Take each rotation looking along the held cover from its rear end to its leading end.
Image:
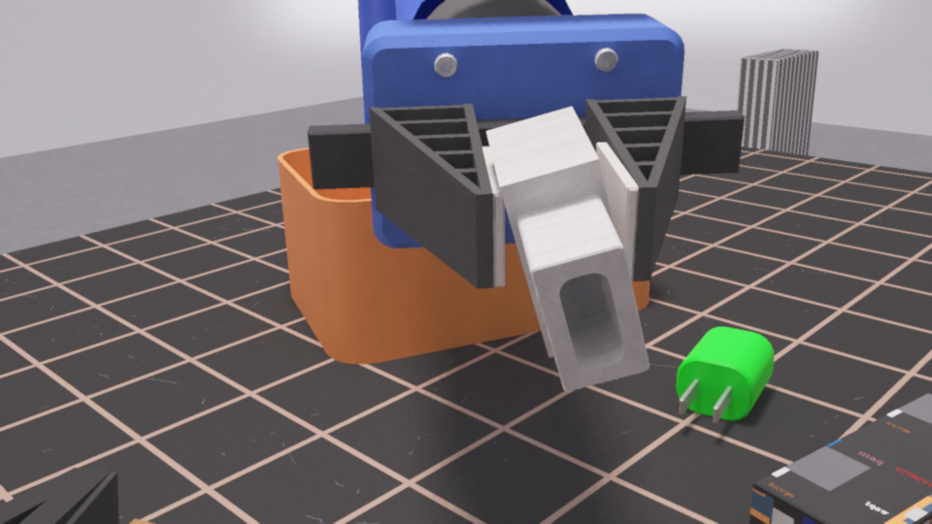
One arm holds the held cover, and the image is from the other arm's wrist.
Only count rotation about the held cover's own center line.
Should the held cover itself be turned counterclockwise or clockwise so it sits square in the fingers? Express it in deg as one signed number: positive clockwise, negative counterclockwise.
-15

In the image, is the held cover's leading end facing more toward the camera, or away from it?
toward

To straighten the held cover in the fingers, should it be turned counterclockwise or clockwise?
counterclockwise
